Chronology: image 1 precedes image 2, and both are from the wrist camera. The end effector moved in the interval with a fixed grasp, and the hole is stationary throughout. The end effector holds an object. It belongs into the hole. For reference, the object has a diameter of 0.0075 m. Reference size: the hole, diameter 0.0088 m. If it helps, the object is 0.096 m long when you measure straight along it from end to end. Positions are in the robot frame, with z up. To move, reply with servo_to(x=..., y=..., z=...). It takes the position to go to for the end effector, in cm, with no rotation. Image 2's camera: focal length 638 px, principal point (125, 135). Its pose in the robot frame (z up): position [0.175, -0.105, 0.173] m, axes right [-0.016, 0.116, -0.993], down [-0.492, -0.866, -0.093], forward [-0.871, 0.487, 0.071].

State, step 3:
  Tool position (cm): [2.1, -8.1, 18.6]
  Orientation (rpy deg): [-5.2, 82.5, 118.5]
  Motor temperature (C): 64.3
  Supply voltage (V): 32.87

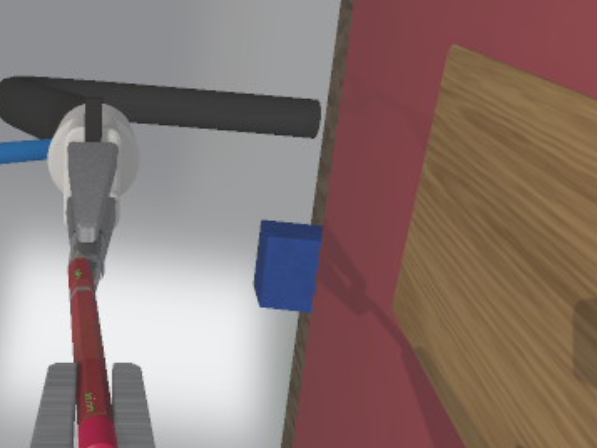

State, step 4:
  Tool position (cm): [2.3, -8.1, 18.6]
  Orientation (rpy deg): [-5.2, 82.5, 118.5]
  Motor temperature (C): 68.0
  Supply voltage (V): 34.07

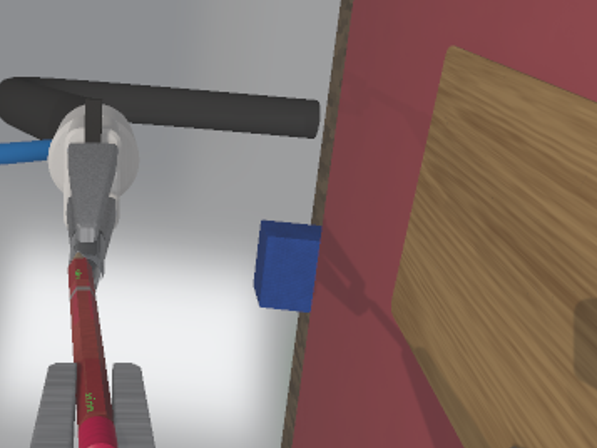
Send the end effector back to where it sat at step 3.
servo_to(x=2.1, y=-8.1, z=18.6)
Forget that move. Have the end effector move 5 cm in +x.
servo_to(x=7.3, y=-8.1, z=18.6)
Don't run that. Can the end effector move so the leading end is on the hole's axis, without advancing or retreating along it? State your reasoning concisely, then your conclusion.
Now at [2.3, -8.1, 18.6]
Move by [-0.6, -0.6, -0.3]
x: 2.3 - 0.6 = 1.7
y: -8.1 - 0.6 = -8.7
z: 18.6 - 0.3 = 18.3
Answer: servo_to(x=1.7, y=-8.7, z=18.3)
